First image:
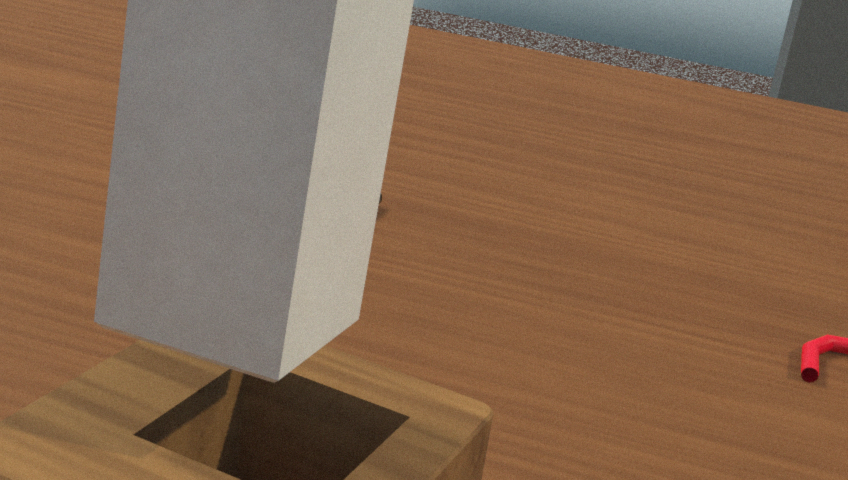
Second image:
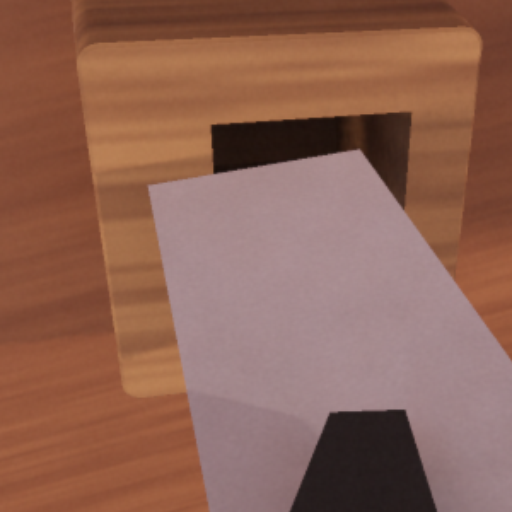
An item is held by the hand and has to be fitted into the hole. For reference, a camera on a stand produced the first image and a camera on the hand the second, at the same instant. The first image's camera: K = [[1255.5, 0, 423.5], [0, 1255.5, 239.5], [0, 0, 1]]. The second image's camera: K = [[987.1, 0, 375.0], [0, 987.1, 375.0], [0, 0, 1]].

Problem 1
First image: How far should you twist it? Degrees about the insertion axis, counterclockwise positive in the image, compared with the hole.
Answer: -6

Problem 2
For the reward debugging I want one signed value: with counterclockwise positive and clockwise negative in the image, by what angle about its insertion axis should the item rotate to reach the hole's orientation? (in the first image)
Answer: -6°

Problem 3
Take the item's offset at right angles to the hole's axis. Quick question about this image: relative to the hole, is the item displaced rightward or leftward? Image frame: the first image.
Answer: It's displaced leftward.

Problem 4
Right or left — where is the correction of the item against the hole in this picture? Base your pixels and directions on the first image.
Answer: Right

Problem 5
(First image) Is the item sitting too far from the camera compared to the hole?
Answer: Yes

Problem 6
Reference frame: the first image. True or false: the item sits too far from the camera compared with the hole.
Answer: True

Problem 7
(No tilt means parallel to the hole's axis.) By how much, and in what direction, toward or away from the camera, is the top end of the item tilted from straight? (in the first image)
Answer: 5° away from the camera

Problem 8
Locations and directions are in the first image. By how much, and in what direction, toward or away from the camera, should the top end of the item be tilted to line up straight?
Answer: 5° toward the camera

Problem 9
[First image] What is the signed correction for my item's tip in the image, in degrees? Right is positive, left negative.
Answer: 3°
